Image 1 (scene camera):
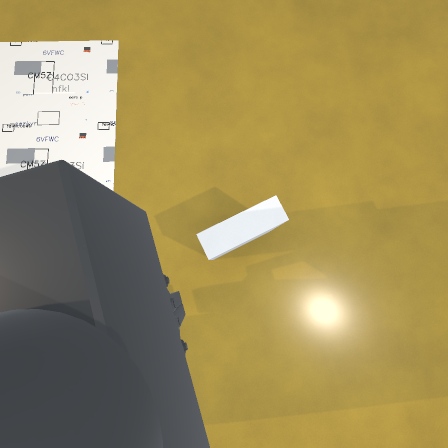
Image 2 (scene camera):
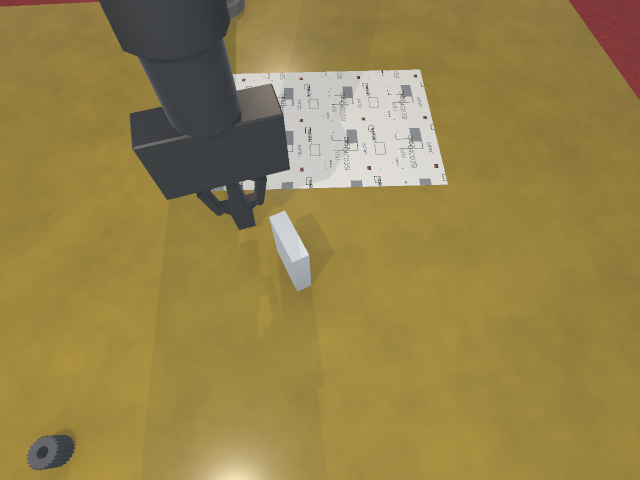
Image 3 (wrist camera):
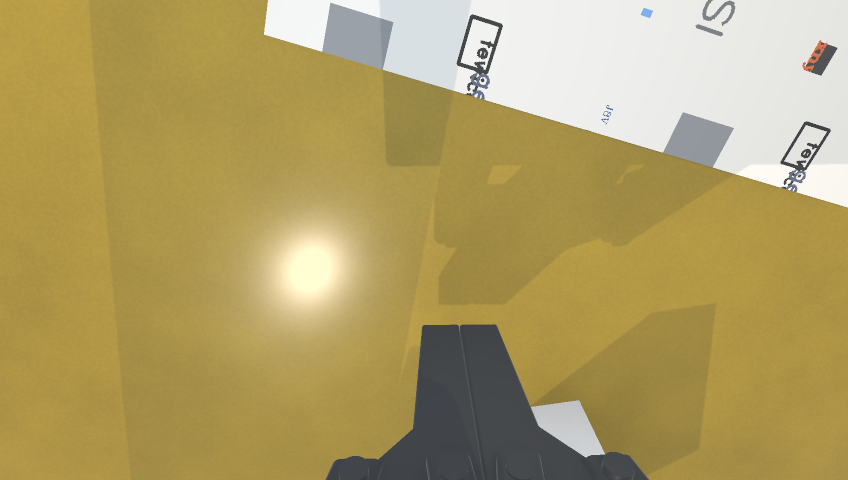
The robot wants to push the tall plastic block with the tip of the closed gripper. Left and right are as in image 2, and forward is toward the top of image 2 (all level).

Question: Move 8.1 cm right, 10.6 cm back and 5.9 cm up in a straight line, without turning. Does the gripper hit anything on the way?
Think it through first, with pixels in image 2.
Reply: Path of the gripper's tip: (246, 224) to (320, 300)
Height above the table: 1.4 cm to 7.3 cm
After 3.1 cm, a finger hits the tall plastic block at (277, 216).
Answer: Yes
